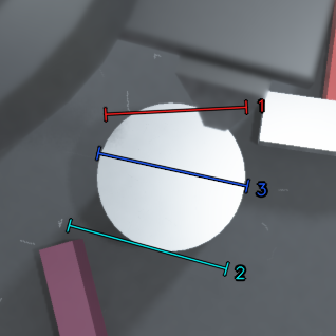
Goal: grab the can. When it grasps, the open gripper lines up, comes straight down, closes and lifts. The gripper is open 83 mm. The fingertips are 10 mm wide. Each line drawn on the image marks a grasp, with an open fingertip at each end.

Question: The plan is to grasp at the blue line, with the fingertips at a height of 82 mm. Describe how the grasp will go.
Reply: It's held firmly, and lifts cleanly.
